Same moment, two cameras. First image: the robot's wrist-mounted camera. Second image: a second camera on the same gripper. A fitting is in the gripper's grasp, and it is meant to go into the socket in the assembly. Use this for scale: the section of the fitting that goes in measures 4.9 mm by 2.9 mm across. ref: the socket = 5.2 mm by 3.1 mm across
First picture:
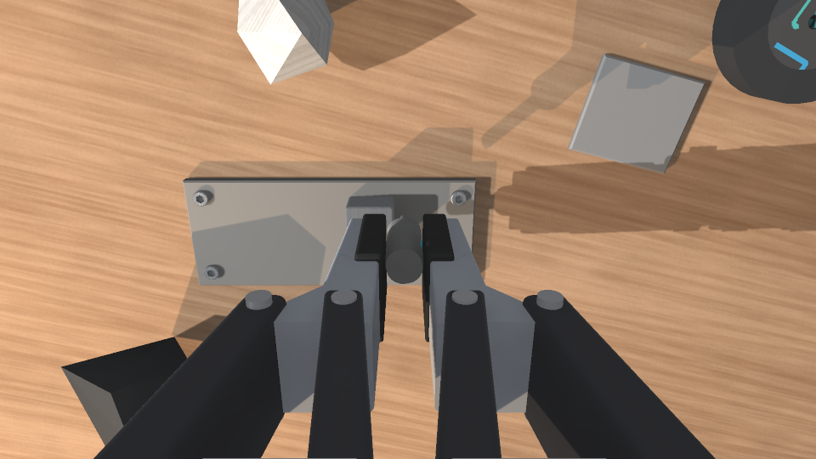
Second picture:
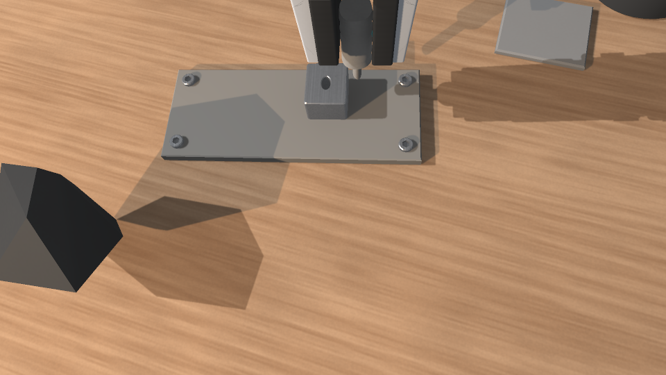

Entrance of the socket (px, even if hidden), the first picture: [369, 233]
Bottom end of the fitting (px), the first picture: [404, 222]
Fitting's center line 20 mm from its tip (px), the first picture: [404, 248]
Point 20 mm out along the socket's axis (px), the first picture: [365, 260]
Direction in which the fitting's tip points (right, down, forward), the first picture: [0.00, -0.37, 0.93]
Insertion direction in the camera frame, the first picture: [0.00, -0.37, 0.93]
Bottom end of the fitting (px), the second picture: [357, 73]
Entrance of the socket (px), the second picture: [326, 82]
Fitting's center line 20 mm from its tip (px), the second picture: [356, 34]
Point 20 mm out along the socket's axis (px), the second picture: [320, 44]
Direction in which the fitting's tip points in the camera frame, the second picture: [0.07, 0.35, 0.93]
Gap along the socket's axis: 0 mm
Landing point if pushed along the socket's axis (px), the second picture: [357, 74]
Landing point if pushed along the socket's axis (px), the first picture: [404, 222]

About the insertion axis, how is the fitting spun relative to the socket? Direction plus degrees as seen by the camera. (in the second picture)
CCW 8°

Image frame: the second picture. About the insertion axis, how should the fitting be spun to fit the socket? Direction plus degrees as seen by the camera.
CW 8°

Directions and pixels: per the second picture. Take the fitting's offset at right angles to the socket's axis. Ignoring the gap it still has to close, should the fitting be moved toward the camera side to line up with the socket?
Yes

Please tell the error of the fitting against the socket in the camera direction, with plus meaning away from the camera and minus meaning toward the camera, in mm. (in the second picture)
+2 mm
